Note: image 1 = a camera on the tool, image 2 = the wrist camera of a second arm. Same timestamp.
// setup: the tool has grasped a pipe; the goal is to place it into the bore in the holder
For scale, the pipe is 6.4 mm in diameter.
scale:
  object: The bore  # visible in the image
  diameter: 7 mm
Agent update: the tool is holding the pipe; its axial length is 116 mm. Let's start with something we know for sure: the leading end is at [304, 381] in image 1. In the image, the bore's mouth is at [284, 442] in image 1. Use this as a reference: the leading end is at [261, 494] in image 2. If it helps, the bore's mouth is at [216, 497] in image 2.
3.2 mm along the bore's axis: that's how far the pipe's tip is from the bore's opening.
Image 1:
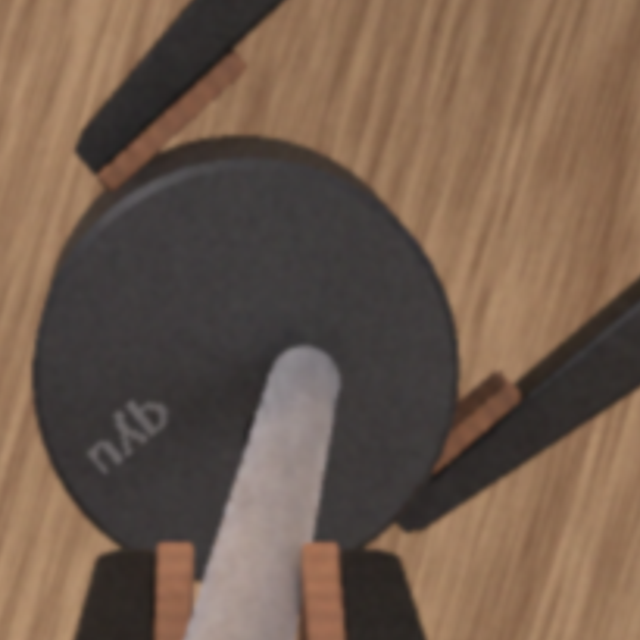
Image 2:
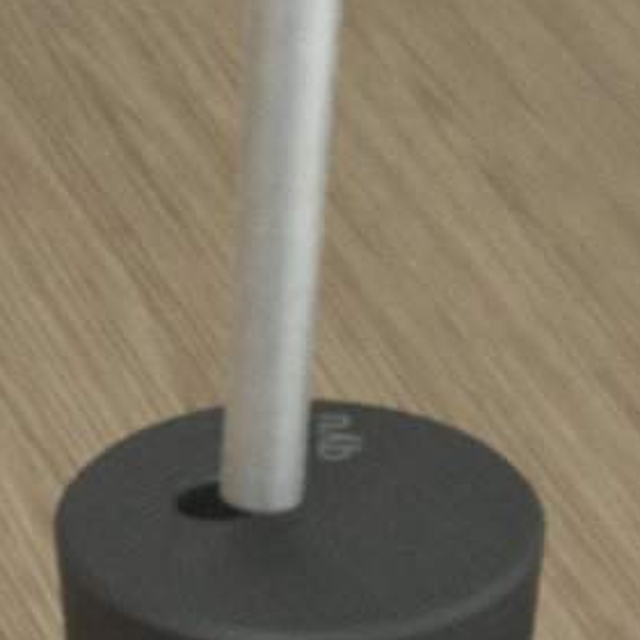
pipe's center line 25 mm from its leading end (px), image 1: [289, 442]
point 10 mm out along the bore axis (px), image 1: [290, 466]
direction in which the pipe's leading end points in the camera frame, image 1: [0.14, -0.35, 0.93]
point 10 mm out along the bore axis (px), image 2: [212, 383]
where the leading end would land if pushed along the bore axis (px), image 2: [261, 529]
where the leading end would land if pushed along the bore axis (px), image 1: [302, 374]
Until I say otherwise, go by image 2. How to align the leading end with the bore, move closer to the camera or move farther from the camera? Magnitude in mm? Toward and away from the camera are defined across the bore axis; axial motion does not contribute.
5 mm farther
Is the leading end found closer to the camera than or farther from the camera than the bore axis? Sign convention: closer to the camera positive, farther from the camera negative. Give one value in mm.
5
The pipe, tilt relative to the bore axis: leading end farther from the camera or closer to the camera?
closer
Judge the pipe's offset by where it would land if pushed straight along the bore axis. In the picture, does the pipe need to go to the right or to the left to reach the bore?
It needs to go to the left.
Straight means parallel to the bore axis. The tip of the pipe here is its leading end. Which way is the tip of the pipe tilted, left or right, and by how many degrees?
Left, 4 degrees
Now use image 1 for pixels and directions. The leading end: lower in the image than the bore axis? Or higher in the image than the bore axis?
higher
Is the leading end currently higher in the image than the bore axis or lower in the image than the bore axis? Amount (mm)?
6 mm higher
